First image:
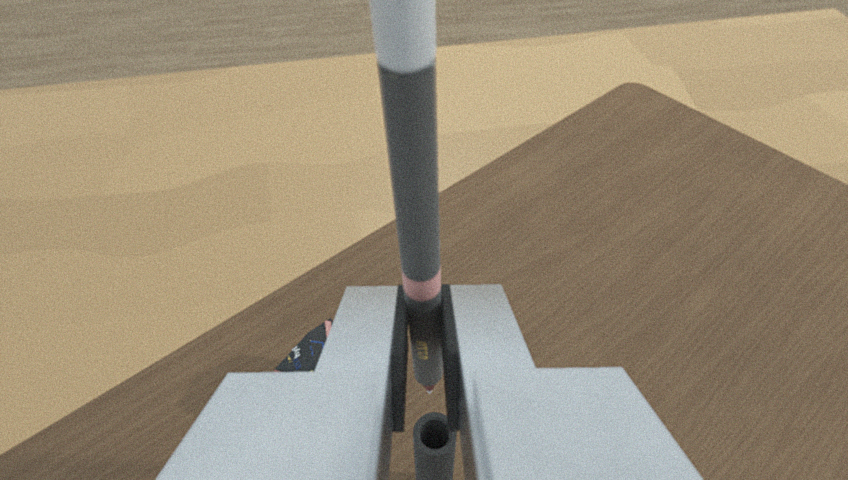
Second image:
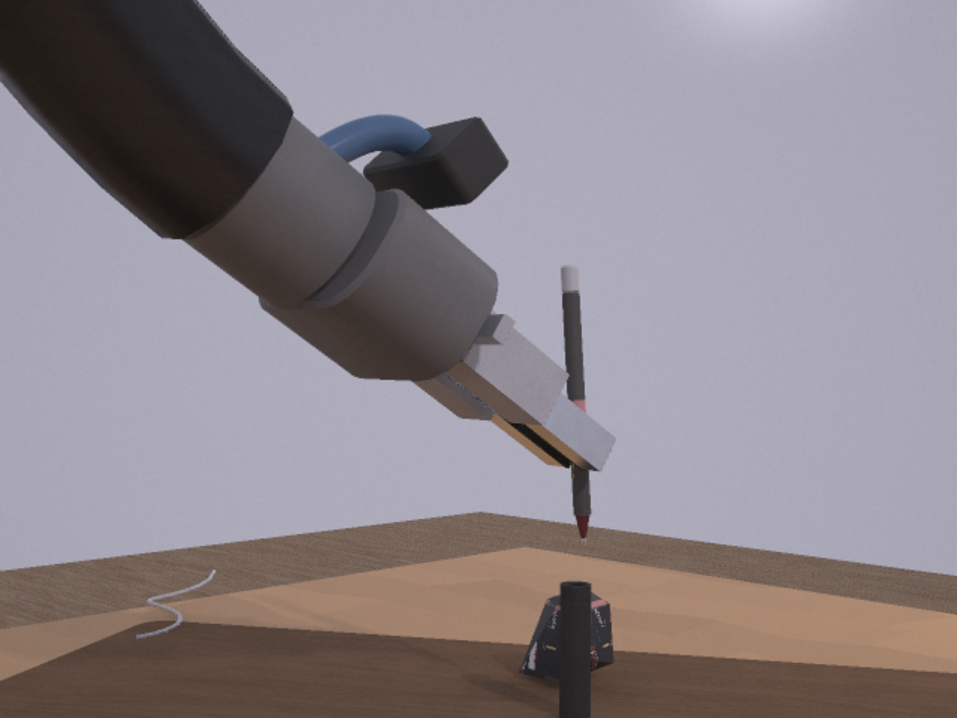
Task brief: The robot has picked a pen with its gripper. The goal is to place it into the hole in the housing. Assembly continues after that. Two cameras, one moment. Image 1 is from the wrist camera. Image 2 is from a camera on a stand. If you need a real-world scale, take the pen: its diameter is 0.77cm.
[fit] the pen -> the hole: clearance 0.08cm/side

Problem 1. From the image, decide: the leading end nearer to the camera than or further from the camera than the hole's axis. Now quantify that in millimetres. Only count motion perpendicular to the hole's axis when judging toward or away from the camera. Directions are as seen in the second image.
5 mm further
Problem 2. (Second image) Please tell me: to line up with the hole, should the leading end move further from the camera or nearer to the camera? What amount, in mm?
5 mm nearer
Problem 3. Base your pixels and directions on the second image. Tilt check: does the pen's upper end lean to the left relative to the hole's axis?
yes
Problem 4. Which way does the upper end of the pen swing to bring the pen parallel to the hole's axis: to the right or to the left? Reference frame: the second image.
right
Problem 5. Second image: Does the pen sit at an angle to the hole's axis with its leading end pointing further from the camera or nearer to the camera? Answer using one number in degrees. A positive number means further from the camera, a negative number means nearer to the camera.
1
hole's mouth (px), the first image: (434, 433)
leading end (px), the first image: (429, 392)
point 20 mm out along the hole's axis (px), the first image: (435, 405)
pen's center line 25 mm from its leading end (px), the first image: (426, 353)
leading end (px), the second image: (584, 545)
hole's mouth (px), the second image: (575, 583)
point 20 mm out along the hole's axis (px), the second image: (575, 537)
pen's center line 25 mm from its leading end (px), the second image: (581, 488)
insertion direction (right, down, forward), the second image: [-0.01, 1.00, 0.01]
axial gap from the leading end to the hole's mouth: 16 mm
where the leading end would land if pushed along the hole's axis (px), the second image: (583, 582)
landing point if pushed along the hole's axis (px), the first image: (429, 414)
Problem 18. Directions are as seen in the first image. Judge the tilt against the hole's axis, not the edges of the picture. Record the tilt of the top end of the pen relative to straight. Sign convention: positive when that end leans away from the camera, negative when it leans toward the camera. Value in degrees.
-3°
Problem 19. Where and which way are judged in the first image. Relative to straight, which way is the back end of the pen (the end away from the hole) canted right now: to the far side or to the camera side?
Camera side
